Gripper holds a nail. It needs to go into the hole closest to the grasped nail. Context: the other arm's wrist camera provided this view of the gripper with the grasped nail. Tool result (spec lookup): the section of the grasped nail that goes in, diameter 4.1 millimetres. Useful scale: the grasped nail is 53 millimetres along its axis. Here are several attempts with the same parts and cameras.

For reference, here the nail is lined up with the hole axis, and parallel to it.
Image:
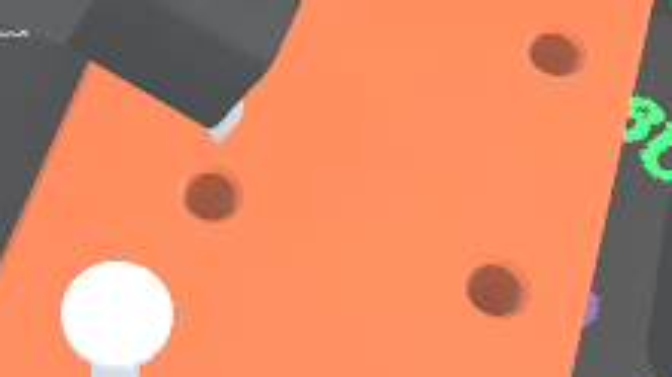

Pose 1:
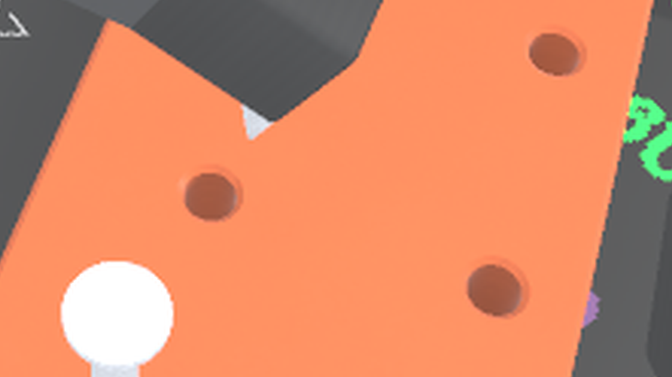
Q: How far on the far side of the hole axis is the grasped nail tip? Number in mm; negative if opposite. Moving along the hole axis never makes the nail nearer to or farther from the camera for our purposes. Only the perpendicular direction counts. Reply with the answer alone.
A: -0.8
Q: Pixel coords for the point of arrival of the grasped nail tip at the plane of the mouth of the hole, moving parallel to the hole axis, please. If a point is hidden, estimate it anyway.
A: [239, 204]

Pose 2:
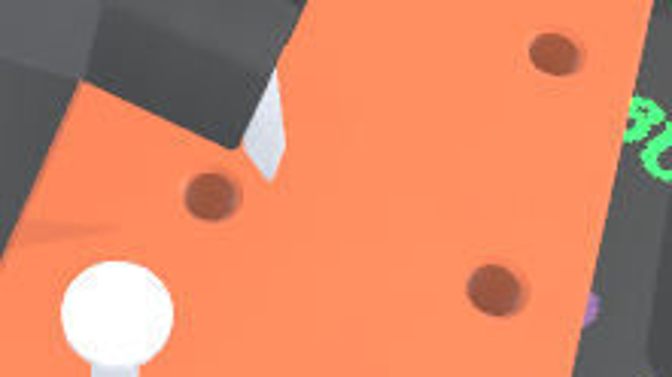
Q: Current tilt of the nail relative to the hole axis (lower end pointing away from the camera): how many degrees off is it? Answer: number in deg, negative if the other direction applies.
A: -4
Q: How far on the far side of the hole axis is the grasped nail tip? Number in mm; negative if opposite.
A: -1.2
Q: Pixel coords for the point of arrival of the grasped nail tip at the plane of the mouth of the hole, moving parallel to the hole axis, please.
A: [263, 212]

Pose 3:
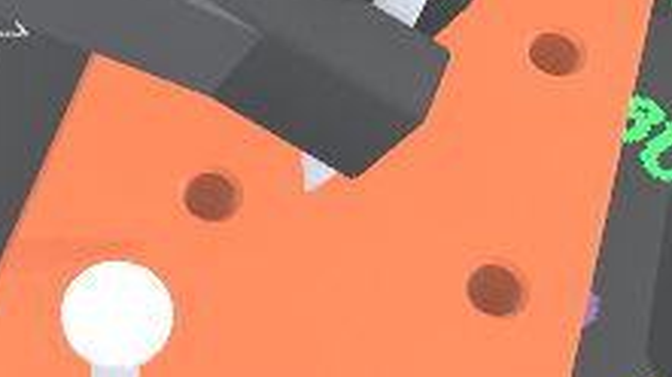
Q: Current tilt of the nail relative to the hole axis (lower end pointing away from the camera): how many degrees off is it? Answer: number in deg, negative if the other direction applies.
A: -4
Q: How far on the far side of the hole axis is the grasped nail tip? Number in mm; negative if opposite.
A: -1.9
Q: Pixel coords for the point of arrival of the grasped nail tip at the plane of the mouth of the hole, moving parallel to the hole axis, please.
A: [299, 226]

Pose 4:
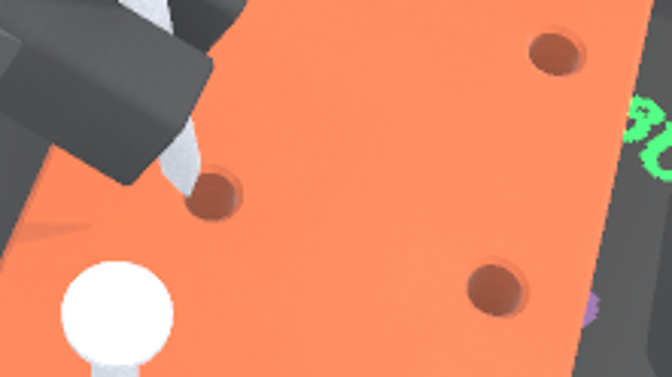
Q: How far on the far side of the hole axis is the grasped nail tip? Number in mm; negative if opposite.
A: -3.1
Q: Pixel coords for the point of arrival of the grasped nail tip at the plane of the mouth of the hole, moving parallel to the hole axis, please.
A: [185, 216]

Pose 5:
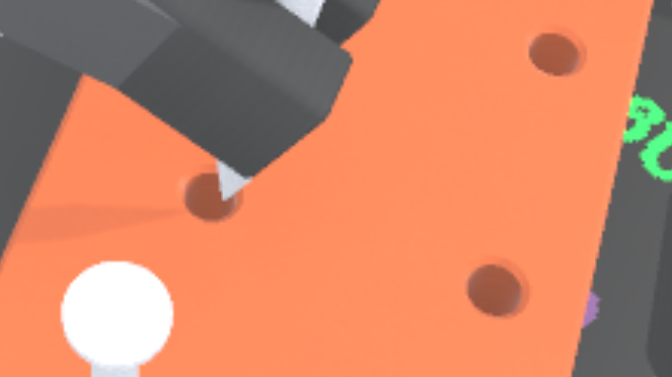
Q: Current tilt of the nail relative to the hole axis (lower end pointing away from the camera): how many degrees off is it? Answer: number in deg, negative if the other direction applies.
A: -5
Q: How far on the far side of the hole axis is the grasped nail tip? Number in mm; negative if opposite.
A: -1.4
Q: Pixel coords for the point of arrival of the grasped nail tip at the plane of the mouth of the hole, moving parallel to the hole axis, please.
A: [223, 207]

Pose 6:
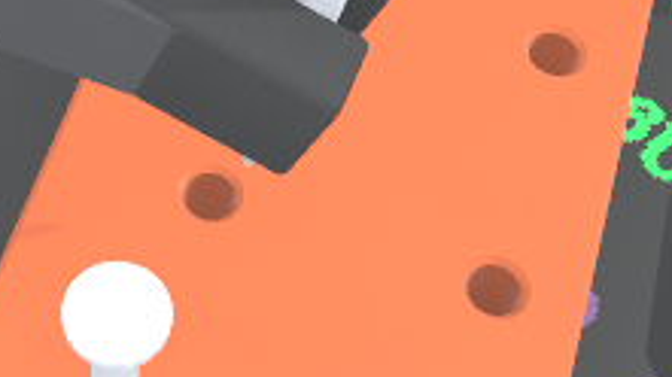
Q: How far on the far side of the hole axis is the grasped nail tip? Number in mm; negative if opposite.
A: -1.1
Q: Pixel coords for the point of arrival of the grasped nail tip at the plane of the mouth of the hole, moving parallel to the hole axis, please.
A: [240, 207]

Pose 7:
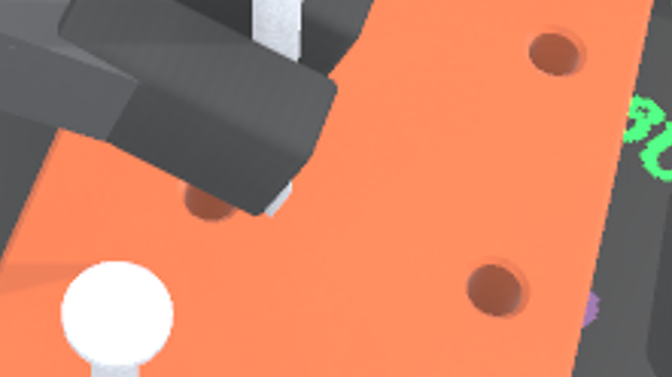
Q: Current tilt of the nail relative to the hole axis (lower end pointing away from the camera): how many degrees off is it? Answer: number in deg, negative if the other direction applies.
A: 1
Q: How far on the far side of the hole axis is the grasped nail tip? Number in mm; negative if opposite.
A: -5.4
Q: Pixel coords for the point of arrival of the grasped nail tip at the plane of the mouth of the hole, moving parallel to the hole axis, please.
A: [263, 248]
